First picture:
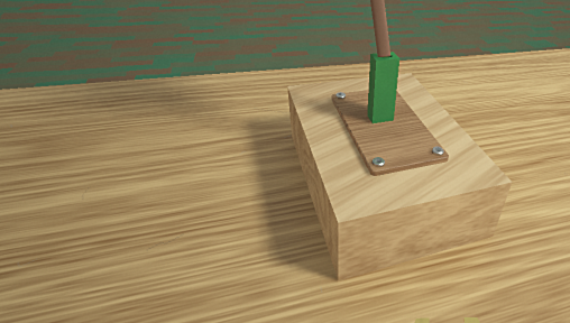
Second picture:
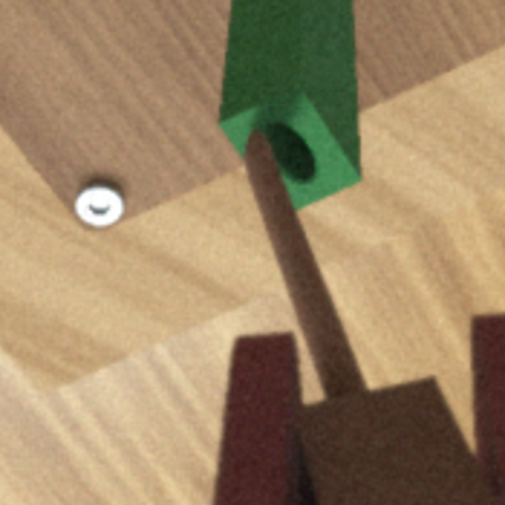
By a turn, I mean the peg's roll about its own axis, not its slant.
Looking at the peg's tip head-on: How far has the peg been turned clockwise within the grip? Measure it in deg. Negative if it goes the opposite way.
+1

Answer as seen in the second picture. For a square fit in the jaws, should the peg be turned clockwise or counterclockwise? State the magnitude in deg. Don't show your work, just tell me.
clockwise, 1°
